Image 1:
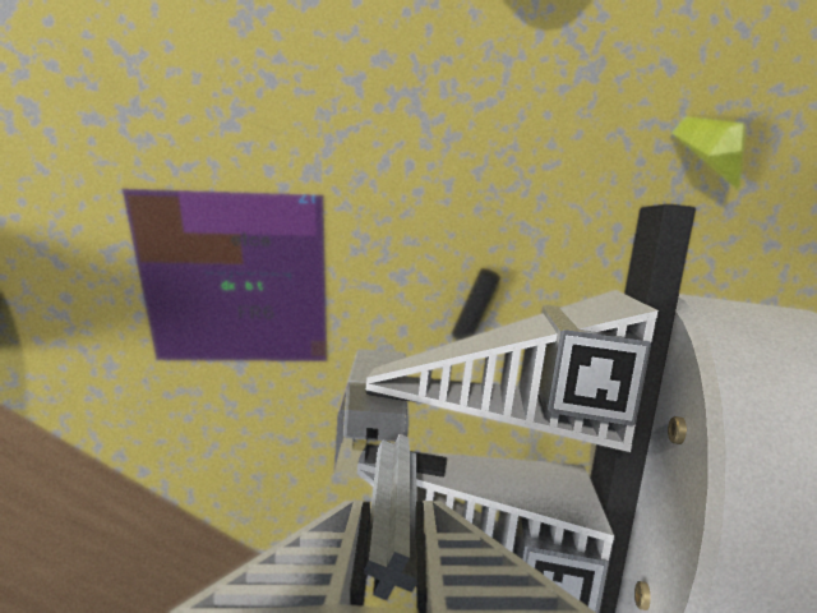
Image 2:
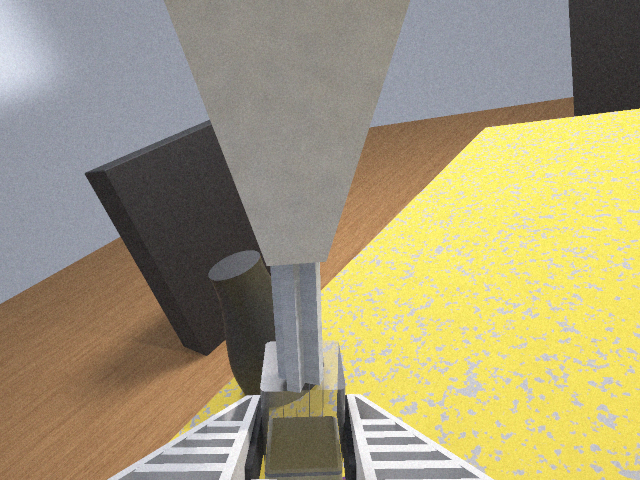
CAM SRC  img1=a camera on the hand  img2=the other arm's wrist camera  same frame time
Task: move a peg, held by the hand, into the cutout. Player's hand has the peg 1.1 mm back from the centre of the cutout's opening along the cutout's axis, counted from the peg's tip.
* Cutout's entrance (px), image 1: (371, 445)
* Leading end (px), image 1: (396, 451)
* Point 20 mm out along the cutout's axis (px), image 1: (365, 493)
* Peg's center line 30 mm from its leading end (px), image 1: (392, 539)
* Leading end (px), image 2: (301, 377)
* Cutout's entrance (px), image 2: (302, 363)
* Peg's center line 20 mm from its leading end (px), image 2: (295, 277)
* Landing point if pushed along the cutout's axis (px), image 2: (301, 382)
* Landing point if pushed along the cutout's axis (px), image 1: (396, 449)
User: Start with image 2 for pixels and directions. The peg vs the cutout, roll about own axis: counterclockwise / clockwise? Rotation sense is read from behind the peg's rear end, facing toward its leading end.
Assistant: Clockwise
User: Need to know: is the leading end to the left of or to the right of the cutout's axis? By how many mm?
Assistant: Left, 0.3 mm
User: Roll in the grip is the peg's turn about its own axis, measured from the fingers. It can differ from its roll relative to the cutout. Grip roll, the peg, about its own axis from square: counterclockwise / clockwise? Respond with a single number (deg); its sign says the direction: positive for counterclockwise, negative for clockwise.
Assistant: -24
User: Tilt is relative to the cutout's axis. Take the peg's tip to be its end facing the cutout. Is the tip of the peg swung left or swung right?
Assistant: It's swung right.
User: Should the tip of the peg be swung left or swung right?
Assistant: It should be swung left.
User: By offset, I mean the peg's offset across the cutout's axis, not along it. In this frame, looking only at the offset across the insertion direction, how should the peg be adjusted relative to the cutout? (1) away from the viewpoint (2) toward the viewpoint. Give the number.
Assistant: 1
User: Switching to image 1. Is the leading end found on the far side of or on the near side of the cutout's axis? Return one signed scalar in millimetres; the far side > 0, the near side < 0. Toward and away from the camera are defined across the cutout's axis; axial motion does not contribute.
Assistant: 0.4
